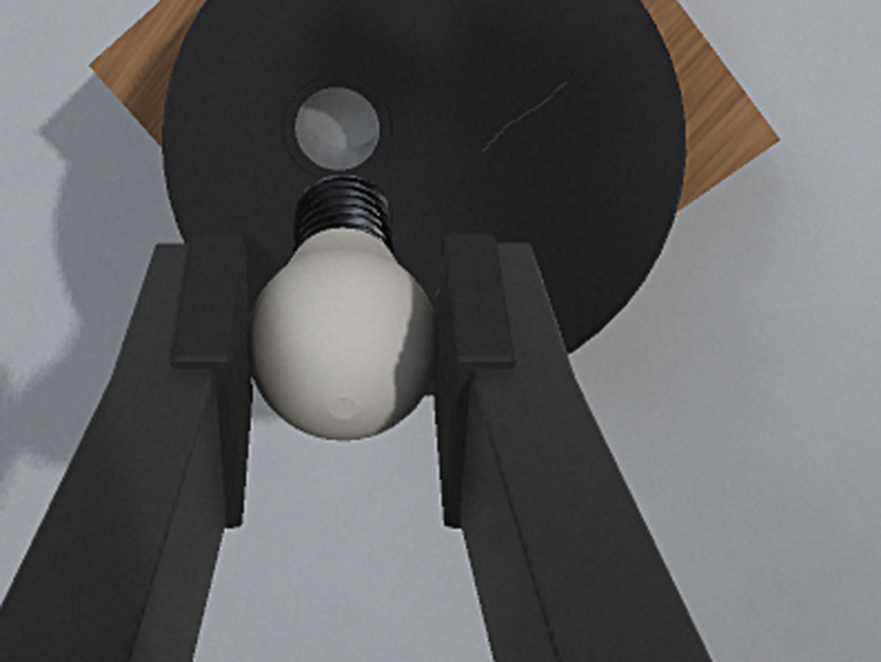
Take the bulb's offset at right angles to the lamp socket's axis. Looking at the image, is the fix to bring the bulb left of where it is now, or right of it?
The fix is to bring it left.
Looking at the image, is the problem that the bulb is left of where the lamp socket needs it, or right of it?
It's right of it.
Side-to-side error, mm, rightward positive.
5 mm
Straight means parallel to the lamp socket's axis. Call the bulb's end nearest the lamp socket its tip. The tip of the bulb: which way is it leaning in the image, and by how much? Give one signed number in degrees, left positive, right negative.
10°
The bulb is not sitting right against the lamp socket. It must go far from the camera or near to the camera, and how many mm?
Far from the camera, by 2 mm.
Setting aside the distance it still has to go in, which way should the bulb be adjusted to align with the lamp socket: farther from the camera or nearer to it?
Farther
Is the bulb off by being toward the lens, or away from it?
Toward the lens, 2 mm.
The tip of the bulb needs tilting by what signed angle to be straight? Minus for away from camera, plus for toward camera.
-12°
